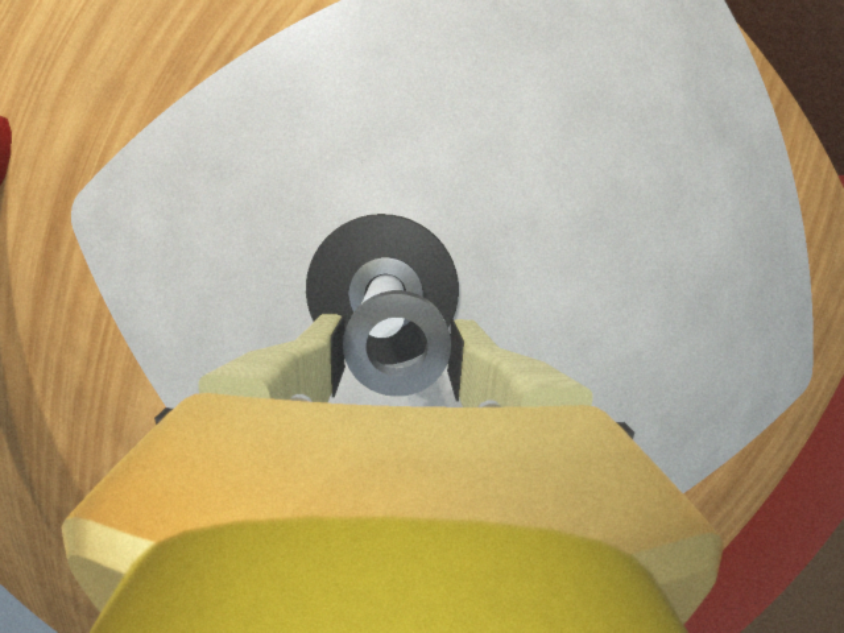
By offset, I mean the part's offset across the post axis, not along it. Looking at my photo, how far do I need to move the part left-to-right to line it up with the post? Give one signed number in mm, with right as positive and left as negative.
-6.9 mm

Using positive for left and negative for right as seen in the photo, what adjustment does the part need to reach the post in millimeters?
+6.9 mm

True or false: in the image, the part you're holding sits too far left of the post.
False

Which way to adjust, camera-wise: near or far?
Near.

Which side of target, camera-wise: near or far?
Far.

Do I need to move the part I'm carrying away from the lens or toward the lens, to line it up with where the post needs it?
I need to move it toward the lens.
